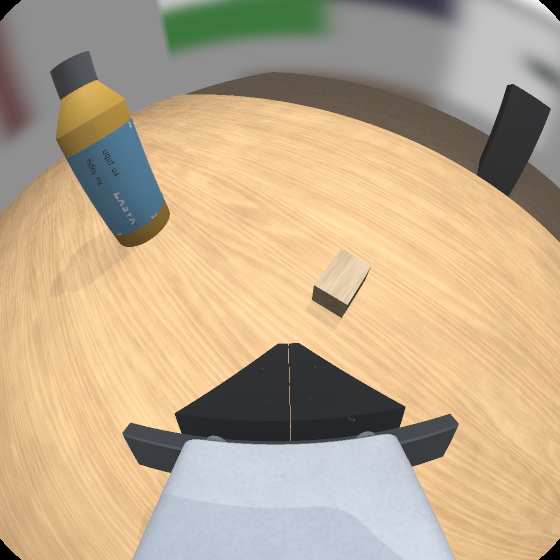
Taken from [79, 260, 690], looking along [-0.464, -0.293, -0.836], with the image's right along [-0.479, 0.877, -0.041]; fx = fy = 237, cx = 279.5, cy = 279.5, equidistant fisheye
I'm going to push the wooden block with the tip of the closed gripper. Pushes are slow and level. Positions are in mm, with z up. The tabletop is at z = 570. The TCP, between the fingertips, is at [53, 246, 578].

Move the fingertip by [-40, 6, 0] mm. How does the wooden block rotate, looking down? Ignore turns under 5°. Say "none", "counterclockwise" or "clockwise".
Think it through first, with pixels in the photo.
The push goes from [288, 355] to [332, 296].
In the photo, it goes mostly up.
The center of mass is at [341, 282].
The push's line passes through the center of mass.
Pushing up, through the center of mass, slides it with almost no turn.
Answer: none
